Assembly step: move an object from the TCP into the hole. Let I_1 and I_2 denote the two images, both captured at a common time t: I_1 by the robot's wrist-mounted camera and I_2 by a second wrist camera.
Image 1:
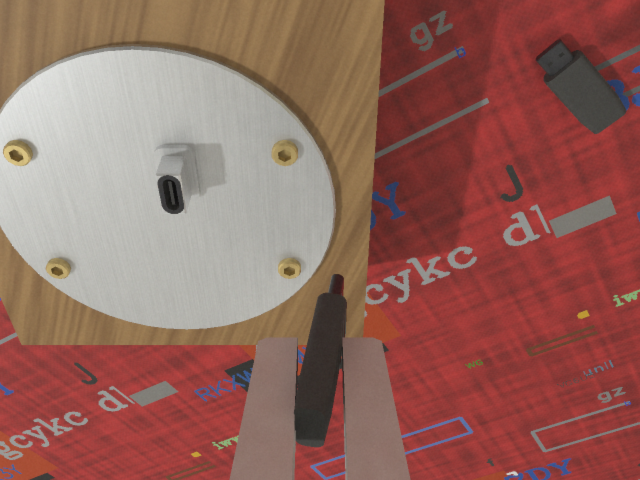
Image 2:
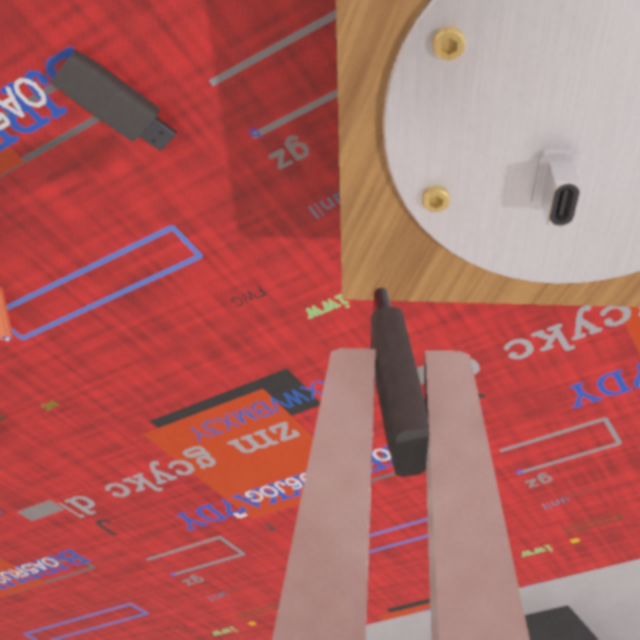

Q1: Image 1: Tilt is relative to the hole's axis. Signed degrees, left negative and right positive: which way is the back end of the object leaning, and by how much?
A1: -8.9°
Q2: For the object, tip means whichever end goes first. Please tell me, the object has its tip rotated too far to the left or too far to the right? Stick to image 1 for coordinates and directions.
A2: Too far to the right.
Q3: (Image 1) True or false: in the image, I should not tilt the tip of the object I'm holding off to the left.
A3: False
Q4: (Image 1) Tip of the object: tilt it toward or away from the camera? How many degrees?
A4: Away, 3.7°
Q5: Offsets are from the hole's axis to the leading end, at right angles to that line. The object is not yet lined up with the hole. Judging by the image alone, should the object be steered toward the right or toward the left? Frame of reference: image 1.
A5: Toward the left
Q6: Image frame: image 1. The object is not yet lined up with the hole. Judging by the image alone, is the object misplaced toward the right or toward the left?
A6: Toward the right
